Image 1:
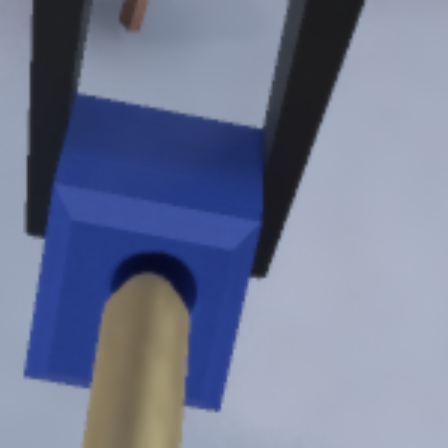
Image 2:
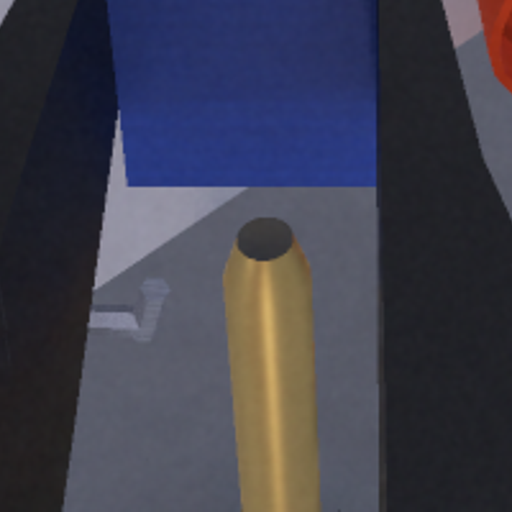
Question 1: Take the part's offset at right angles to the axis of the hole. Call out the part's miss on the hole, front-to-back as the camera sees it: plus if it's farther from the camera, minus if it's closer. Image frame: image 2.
-4.0 mm
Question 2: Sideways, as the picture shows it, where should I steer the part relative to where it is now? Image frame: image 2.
Further right
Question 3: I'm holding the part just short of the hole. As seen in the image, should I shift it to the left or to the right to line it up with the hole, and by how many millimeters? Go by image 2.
To the right, 1.0 mm
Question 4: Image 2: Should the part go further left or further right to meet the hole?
right
